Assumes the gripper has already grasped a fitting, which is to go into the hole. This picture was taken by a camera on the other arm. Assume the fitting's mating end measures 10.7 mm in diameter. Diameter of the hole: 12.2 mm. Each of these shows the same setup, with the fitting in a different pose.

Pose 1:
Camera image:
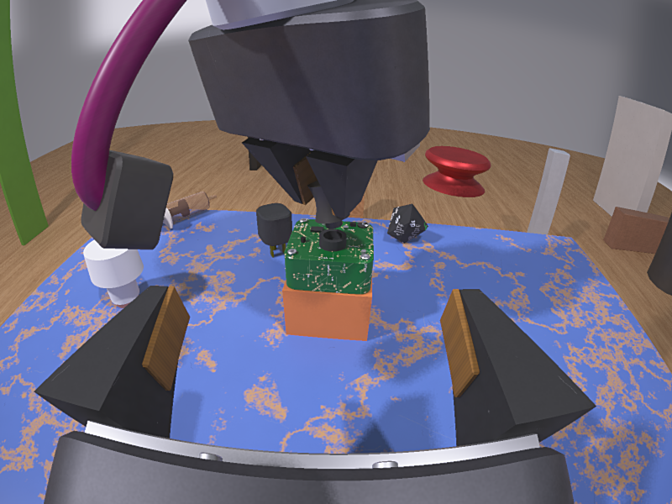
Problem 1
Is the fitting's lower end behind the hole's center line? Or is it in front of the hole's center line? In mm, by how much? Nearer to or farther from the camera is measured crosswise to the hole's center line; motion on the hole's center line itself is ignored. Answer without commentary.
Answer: 4.9 mm in front
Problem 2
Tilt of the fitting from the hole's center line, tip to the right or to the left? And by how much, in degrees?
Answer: 12.3° right
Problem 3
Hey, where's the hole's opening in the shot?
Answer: [332, 235]
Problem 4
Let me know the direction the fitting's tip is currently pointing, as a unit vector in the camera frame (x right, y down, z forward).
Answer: [0.19, 0.90, 0.40]

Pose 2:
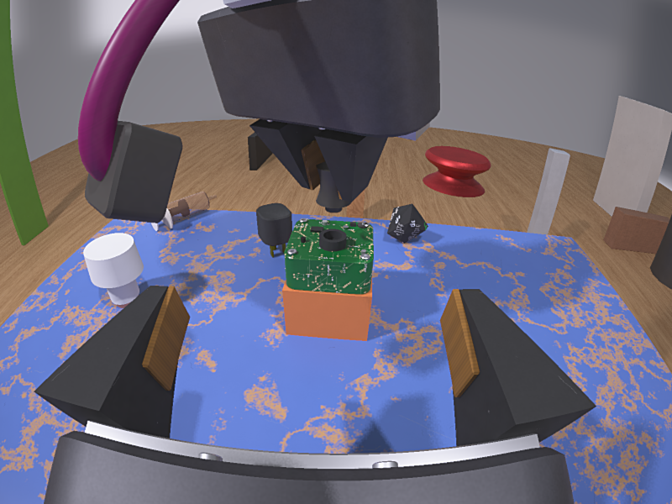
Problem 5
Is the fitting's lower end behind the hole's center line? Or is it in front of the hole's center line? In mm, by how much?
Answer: 0.0 mm
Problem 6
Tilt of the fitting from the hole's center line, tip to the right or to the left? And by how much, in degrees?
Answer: 0.0°
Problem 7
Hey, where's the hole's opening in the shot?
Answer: [332, 235]
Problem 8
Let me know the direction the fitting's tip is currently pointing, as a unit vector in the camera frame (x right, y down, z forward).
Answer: [-0.03, 0.85, 0.53]

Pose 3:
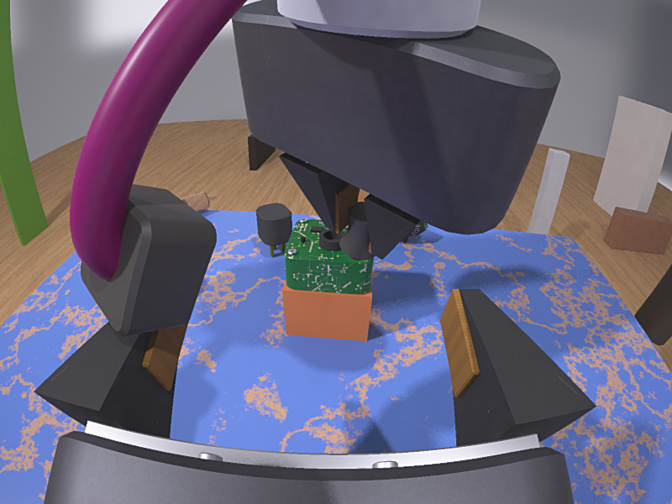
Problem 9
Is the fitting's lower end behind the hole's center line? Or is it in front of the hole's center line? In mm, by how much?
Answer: 29.7 mm in front
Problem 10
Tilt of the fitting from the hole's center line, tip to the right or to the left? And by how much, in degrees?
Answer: 8.9° left
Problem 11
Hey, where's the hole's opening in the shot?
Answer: [332, 235]
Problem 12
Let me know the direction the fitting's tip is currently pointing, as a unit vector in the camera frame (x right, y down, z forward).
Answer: [-0.18, 0.77, 0.61]

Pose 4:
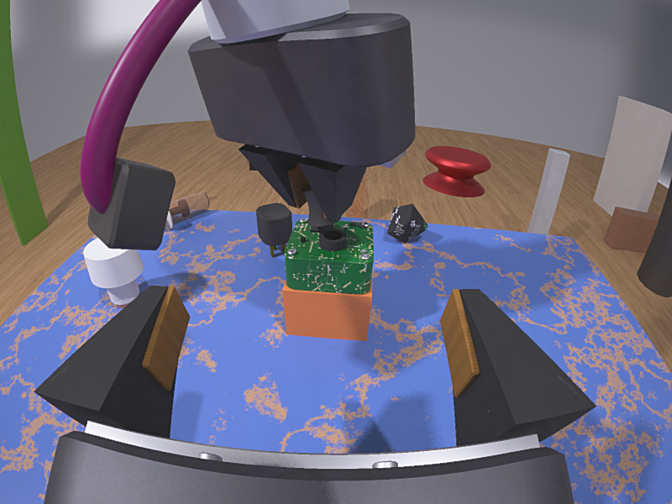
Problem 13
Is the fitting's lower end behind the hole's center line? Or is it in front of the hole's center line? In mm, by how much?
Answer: 3.4 mm behind
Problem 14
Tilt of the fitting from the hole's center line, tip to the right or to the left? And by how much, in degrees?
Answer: 11.1° right
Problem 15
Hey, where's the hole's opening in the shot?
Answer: [332, 235]
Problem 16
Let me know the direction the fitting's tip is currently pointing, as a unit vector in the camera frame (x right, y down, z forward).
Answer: [0.17, 0.89, 0.42]

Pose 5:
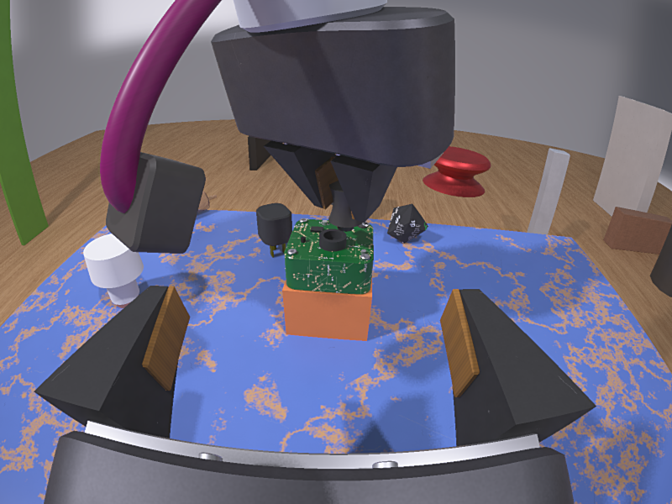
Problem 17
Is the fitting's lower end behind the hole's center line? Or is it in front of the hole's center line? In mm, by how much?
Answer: 1.1 mm in front
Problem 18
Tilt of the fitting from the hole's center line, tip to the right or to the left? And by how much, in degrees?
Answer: 0.1° left
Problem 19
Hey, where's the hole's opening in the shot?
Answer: [332, 235]
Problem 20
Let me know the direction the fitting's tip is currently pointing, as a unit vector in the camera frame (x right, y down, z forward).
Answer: [-0.03, 0.85, 0.52]

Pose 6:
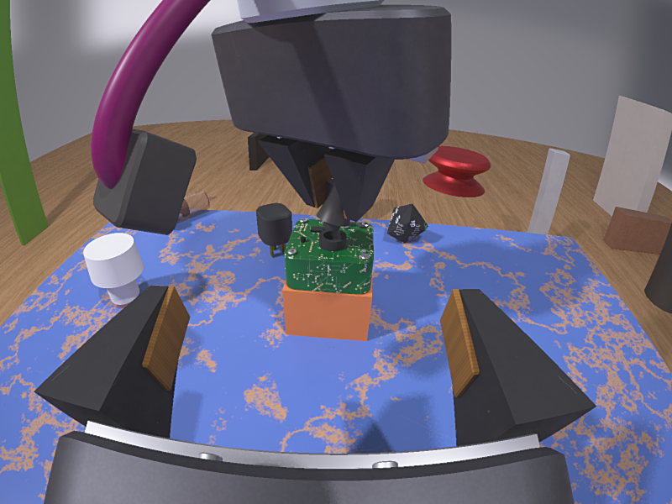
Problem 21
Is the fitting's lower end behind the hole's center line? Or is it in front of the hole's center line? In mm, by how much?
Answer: 5.3 mm in front
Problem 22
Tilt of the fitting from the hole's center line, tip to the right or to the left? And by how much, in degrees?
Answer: 15.0° left
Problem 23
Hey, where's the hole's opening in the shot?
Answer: [332, 235]
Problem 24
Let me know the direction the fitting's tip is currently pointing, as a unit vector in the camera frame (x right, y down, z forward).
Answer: [-0.28, 0.89, 0.36]

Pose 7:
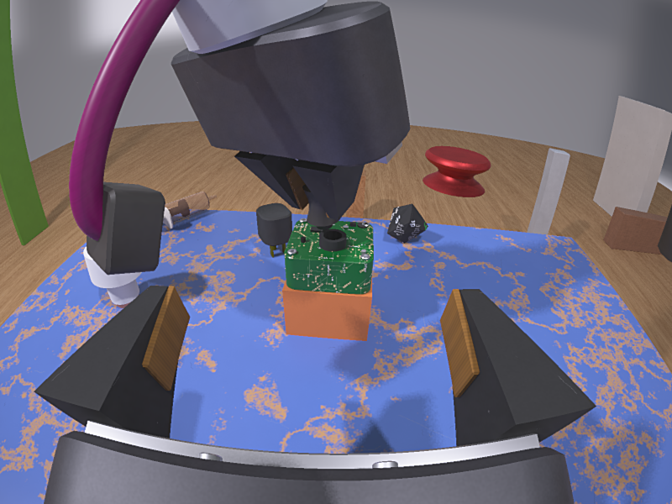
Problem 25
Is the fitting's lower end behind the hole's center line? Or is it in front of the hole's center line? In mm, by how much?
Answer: 2.8 mm behind
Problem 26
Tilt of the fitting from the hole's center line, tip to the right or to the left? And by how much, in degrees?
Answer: 5.7° right
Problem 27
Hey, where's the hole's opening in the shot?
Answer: [332, 235]
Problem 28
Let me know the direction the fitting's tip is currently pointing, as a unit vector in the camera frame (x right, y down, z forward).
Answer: [0.07, 0.83, 0.55]

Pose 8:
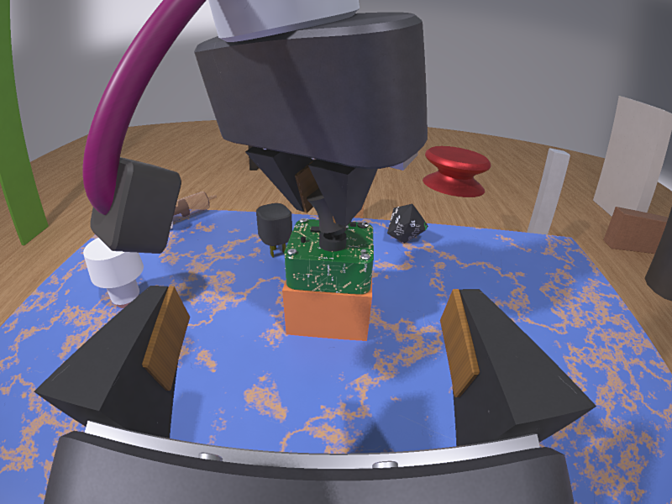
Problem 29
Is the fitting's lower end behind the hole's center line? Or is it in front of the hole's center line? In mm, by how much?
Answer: 0.7 mm in front
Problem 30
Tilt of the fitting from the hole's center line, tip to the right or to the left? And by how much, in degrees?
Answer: 20.9° right
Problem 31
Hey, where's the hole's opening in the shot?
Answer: [332, 235]
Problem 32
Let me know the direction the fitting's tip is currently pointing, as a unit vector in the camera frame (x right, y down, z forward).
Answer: [0.33, 0.82, 0.47]
